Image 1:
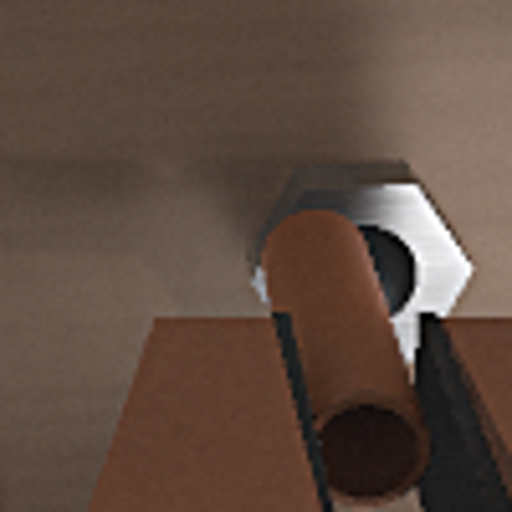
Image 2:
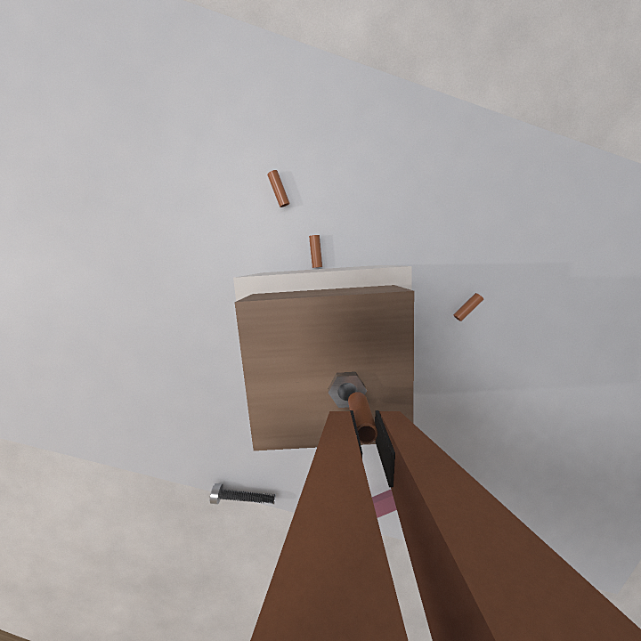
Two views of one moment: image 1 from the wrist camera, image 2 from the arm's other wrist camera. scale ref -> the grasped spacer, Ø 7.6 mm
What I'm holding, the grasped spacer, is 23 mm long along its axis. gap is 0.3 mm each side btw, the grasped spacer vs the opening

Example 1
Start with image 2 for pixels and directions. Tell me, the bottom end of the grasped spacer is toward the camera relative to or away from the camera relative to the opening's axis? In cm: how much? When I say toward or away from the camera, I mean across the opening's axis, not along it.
Away, 0.35 cm
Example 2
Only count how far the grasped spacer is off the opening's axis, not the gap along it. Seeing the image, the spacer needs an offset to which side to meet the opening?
The left
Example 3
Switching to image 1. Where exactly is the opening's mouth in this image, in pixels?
x=362, y=276
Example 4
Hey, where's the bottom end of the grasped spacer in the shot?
x=314, y=259
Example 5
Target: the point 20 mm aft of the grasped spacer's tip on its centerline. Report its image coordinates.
x=358, y=424
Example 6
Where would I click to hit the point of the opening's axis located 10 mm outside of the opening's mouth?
x=385, y=350
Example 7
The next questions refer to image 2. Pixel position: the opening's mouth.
x=347, y=391
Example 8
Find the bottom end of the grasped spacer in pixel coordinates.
x=357, y=400
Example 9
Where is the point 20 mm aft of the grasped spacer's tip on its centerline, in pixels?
x=365, y=429
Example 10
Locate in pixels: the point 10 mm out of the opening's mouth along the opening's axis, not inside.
x=350, y=403
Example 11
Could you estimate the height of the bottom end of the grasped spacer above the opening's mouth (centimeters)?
0.25 cm
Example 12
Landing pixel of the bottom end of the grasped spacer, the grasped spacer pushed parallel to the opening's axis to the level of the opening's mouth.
x=356, y=397
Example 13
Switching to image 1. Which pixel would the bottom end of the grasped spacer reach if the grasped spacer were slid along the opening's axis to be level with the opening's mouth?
x=310, y=242
